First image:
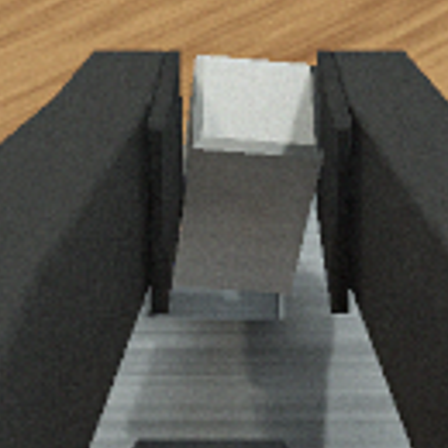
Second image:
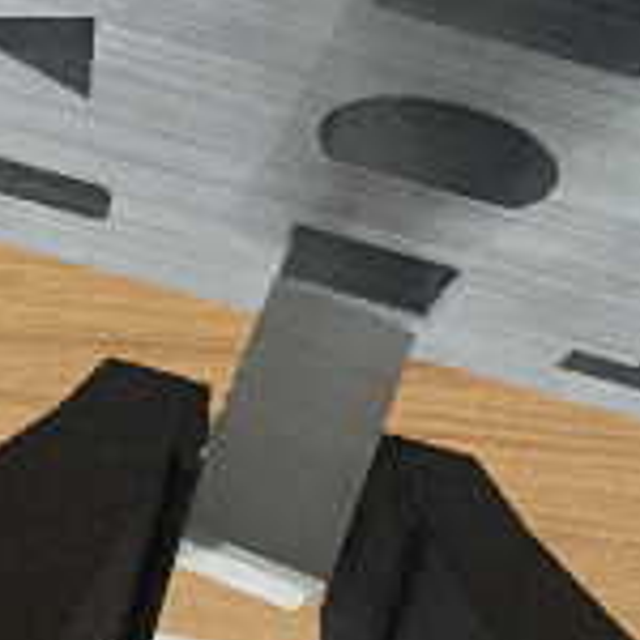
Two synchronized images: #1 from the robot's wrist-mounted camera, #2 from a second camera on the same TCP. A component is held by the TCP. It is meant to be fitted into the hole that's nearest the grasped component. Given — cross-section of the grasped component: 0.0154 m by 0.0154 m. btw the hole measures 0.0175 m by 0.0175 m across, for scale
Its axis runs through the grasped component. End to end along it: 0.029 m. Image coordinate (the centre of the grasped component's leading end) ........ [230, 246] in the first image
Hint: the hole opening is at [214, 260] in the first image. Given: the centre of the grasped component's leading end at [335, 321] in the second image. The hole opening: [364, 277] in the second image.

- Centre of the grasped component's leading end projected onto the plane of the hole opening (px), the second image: [349, 263]
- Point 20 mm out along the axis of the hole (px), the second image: [324, 452]
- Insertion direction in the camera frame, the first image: [0.00, 0.79, 0.62]
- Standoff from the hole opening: 7 mm
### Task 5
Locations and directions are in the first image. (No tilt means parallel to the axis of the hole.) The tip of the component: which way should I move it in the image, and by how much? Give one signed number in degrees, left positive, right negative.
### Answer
-7°
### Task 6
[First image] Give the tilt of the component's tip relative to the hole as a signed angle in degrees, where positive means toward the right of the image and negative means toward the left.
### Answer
-7°
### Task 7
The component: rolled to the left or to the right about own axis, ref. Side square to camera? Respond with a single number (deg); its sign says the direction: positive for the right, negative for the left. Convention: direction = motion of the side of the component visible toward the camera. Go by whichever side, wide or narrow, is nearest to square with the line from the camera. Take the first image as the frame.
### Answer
8
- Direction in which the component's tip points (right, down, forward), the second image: [0.35, -0.86, 0.37]
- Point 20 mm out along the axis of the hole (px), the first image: [212, 164]
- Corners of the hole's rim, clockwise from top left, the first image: [155, 209], [276, 209], [279, 314], [148, 314]
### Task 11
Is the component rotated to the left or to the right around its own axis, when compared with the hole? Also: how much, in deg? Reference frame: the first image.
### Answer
0°
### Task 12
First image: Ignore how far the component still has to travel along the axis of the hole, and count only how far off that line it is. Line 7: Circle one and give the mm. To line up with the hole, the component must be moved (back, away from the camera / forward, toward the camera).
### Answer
Back, away from the camera, 3 mm
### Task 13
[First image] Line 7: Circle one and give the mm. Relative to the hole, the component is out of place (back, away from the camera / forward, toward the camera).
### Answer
Forward, toward the camera, 3 mm
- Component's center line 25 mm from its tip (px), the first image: [254, 119]
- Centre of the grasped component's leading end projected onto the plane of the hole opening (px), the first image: [231, 277]
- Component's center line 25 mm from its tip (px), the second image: [251, 542]
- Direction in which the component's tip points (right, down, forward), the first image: [-0.12, 0.78, 0.61]
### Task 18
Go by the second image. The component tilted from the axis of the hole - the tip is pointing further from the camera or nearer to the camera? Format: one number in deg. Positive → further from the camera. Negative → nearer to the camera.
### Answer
1
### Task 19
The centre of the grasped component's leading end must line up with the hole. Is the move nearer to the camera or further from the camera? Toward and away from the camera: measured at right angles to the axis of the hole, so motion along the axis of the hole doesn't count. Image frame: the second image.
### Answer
Further
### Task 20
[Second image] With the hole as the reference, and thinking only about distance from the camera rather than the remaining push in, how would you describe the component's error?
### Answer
Closer to the camera than the target
